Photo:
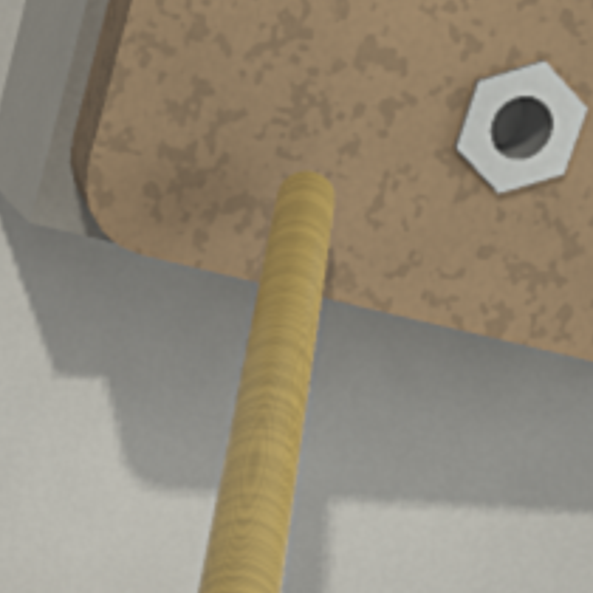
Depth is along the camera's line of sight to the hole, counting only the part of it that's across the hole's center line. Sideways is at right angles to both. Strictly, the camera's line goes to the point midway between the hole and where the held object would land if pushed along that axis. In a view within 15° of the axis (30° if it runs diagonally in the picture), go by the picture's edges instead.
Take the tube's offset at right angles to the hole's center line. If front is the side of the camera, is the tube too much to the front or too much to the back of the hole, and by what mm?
Too much to the front, 17.9 mm.

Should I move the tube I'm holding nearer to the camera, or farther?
I should move it farther.

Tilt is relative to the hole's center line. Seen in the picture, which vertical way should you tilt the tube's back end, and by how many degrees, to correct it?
Up, 19°

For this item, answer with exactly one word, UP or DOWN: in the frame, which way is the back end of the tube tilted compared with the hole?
DOWN

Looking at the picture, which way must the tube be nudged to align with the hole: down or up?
Up

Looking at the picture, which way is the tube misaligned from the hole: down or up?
Down

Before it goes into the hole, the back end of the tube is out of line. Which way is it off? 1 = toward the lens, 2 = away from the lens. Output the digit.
1
